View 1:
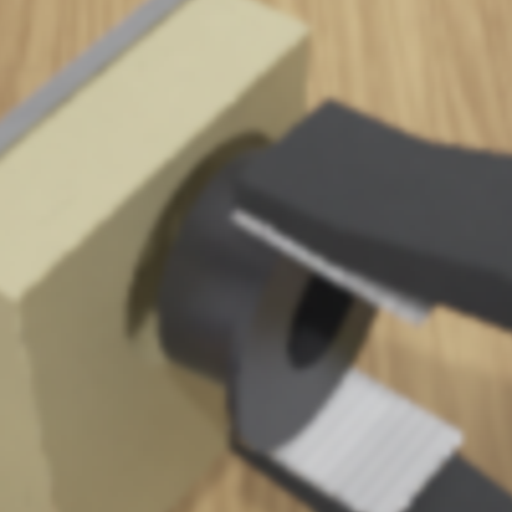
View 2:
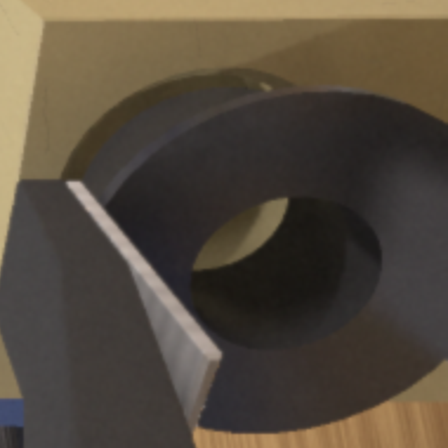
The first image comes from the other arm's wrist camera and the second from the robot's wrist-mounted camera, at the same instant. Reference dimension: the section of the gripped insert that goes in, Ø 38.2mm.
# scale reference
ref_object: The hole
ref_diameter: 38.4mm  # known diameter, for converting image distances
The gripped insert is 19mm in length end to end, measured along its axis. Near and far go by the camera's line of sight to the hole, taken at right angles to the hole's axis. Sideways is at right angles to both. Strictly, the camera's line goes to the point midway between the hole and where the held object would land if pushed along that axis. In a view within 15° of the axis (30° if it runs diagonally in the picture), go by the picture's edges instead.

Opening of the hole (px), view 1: (207, 249)
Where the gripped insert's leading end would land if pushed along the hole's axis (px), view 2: (193, 192)
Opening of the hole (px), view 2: (193, 192)
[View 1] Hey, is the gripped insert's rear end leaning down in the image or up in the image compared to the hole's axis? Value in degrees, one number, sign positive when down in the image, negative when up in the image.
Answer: -4
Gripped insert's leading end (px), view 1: (224, 258)
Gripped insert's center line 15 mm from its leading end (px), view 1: (303, 293)
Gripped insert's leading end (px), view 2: (206, 204)
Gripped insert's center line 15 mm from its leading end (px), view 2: (265, 258)
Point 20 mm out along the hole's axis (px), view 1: (308, 304)
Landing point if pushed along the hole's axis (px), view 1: (207, 249)
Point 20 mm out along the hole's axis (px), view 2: (276, 271)
